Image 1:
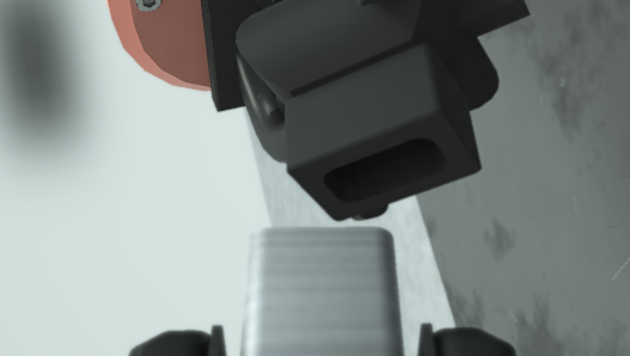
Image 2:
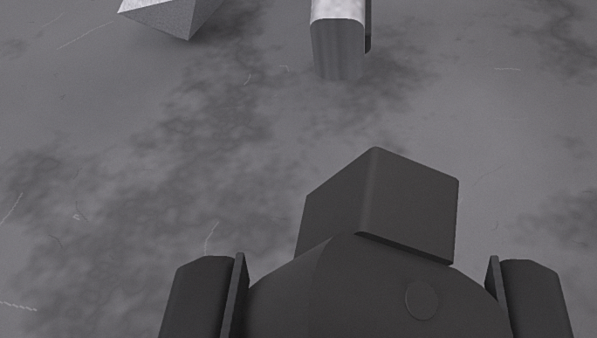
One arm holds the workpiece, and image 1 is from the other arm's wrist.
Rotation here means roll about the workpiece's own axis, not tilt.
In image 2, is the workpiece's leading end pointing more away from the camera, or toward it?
away
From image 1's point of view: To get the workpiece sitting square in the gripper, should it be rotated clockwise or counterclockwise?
clockwise
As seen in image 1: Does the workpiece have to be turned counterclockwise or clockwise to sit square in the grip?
clockwise
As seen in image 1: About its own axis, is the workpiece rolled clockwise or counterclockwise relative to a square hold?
counterclockwise
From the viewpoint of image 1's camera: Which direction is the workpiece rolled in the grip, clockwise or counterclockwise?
counterclockwise
